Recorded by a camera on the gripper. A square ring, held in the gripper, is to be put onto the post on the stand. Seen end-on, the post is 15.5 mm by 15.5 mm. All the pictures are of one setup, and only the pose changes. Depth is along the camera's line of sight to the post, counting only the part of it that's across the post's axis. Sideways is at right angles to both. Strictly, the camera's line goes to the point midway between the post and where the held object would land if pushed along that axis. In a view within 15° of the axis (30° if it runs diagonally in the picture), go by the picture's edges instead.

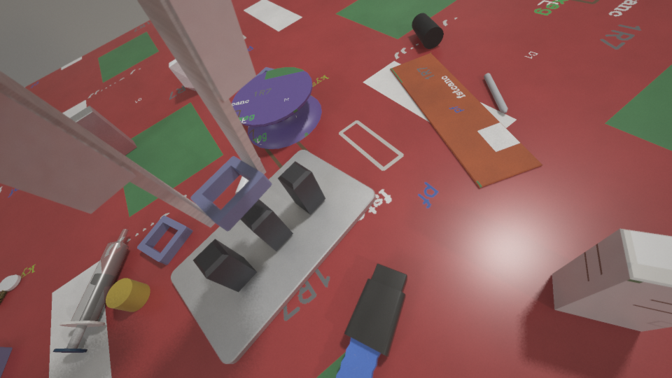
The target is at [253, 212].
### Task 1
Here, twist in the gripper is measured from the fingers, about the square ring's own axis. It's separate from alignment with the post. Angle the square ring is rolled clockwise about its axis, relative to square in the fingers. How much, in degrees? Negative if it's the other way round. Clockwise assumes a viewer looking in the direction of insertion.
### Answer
0
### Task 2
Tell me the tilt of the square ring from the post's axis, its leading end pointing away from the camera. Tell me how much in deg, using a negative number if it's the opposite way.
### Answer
-7
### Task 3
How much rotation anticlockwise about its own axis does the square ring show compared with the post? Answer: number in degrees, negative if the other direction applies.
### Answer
3
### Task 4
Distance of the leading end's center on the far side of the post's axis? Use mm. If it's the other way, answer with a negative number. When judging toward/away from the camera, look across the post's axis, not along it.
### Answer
-3.1
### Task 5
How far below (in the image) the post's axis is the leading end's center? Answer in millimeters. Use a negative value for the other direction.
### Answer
0.0
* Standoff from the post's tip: 21.3 mm

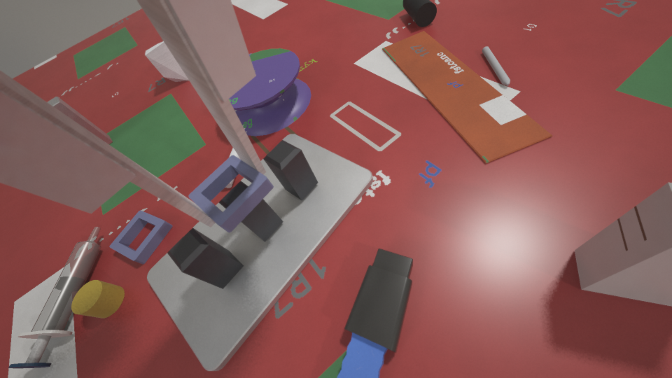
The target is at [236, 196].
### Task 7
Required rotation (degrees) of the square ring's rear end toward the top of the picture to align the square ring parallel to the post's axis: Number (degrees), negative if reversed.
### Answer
0
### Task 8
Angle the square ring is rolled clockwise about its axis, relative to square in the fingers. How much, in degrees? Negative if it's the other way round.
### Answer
0
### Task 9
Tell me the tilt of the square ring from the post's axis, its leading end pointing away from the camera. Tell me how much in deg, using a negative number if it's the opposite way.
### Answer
0
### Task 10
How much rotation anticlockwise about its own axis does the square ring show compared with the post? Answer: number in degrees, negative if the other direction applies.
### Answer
0
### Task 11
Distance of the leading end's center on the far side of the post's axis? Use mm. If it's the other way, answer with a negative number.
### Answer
0.0
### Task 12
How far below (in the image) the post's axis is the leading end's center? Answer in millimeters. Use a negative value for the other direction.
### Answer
0.0
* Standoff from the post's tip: 0.5 mm

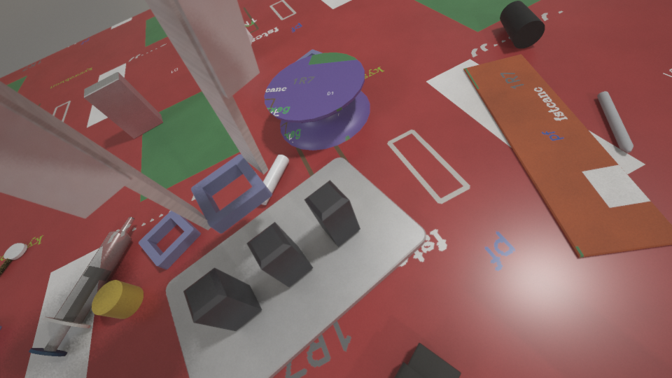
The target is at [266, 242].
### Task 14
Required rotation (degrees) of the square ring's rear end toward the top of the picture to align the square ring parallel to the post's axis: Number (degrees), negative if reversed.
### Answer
0
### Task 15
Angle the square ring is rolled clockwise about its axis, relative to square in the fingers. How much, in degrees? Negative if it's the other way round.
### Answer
13
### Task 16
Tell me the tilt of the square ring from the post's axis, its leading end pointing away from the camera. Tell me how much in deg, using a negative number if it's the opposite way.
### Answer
0
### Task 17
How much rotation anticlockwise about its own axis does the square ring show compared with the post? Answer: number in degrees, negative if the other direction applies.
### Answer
1
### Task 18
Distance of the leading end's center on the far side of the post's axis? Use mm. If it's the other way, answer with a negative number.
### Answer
32.1
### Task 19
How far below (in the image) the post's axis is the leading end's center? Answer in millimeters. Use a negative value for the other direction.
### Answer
-6.0
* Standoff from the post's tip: 1.6 mm

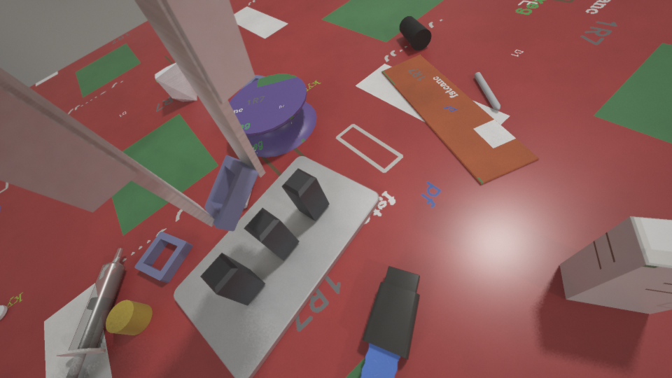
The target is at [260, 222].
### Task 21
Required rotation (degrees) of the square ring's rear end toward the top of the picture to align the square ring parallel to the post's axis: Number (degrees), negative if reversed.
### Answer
27
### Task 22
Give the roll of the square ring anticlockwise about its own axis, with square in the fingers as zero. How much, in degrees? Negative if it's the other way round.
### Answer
-5
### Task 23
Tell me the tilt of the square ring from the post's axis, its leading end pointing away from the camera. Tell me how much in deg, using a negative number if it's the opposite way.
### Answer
-21
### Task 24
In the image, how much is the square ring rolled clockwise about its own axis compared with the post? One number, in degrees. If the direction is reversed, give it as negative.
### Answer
2
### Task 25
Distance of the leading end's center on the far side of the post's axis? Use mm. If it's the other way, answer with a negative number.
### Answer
4.3
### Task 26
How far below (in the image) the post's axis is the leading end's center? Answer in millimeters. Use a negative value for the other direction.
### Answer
-2.7
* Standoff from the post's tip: 23.4 mm

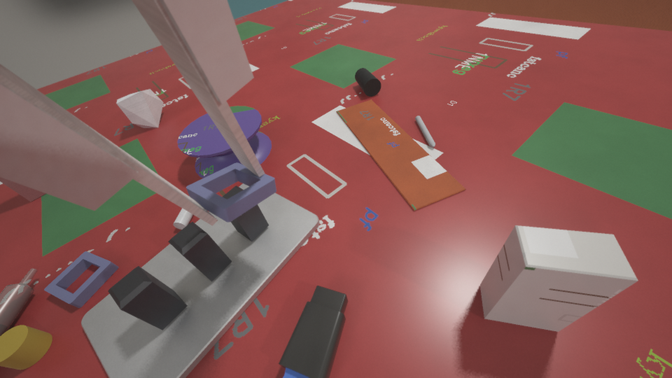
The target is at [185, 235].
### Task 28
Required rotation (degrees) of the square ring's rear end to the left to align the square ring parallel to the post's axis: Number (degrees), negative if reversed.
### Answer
14
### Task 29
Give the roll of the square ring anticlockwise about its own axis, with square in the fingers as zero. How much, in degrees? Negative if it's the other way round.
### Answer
9
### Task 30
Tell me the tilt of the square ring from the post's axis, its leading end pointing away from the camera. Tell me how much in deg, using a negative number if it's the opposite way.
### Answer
-4
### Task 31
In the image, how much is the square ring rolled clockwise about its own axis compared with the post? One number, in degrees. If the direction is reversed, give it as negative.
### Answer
-3
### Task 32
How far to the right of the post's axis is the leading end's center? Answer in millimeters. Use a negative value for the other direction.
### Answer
29.7
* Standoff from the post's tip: 18.4 mm

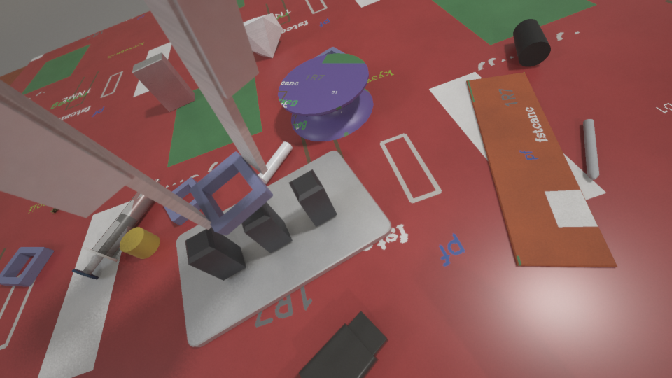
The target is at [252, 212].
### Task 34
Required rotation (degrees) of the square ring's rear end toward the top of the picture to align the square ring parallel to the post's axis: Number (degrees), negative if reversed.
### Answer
8
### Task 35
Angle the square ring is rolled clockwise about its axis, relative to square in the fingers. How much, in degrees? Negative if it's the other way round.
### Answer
12
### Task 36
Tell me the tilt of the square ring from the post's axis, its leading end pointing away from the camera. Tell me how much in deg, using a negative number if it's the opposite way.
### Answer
9
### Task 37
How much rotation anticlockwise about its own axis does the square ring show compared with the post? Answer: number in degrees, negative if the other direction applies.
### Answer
10
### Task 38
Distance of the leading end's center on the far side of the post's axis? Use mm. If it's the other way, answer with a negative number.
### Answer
2.6
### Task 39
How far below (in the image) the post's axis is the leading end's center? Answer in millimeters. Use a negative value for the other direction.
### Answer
-0.6
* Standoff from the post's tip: 14.7 mm

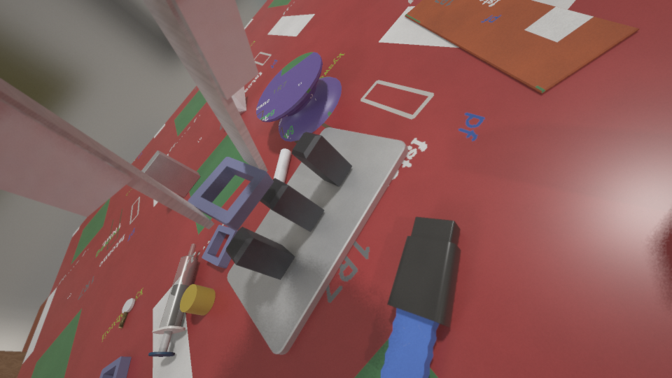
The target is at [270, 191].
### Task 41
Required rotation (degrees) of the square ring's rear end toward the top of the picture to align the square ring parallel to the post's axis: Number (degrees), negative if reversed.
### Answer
-12
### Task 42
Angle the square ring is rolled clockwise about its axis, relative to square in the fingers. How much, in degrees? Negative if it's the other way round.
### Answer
-9
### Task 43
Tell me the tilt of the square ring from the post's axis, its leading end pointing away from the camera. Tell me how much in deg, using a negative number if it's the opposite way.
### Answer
18
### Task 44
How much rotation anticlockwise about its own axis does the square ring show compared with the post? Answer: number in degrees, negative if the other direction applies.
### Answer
9
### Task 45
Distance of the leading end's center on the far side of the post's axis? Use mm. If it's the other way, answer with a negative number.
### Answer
1.2
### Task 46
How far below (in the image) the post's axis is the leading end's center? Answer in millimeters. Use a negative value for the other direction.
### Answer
10.7
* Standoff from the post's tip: 15.0 mm

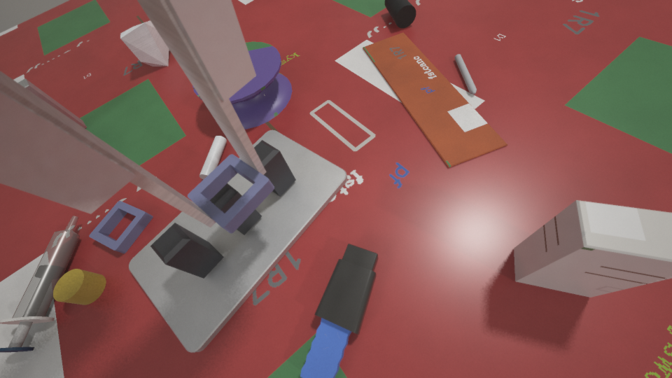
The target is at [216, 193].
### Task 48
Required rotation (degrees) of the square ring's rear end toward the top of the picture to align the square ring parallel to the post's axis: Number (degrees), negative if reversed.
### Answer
0
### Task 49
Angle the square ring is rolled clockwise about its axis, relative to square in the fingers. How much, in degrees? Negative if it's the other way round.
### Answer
-1
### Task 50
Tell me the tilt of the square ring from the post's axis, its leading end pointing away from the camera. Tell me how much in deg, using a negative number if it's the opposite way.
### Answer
0
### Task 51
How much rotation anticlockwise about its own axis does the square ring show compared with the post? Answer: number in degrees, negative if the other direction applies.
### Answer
1
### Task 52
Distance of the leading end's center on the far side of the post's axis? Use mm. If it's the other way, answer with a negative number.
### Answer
-14.1
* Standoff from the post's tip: 5.0 mm
